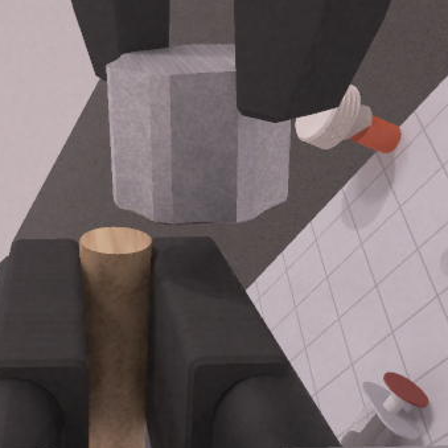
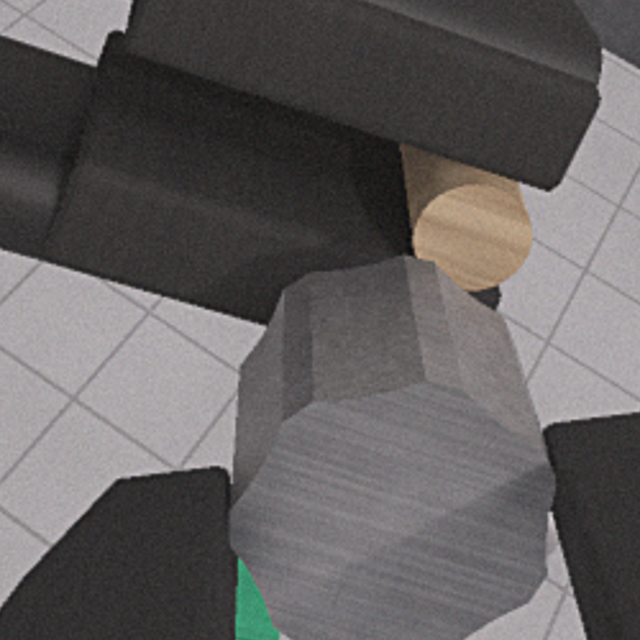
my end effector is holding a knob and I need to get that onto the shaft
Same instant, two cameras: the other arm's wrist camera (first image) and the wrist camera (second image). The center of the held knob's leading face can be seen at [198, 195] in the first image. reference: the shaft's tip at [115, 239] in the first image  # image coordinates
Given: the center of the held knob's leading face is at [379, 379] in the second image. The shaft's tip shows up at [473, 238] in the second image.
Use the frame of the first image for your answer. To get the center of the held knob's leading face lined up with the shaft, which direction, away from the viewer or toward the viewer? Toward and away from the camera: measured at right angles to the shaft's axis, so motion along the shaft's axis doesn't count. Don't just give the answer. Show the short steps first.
The first image: leading end at [198, 195], shaft at [115, 239]
The second image: leading end at [379, 379], shaft at [473, 238]
Let g be the gap along the axis, d the offset away from the first image's camera, and s the offset to the right in the first image
s ≈ 9.7 mm
In the first image it looks 5.2 mm out along the axis: 0.92 g + 0.38 d - 0.02 s = 5.2
In the second image it looks -8.6 mm across the axis (right is positive): 0.74 d - 0.68 s = -8.6
Solving: g = 7.0 mm, d = -2.7 mm
Answer: Away
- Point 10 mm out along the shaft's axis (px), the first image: [116, 162]
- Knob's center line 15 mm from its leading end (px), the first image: [198, 64]
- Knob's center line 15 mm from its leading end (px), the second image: [395, 520]
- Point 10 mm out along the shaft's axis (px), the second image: [489, 314]
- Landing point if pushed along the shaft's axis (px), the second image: [375, 322]
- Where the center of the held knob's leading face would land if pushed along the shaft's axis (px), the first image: [195, 251]

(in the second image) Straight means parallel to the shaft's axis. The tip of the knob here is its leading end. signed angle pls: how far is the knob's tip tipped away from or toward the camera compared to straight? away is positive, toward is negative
+3°
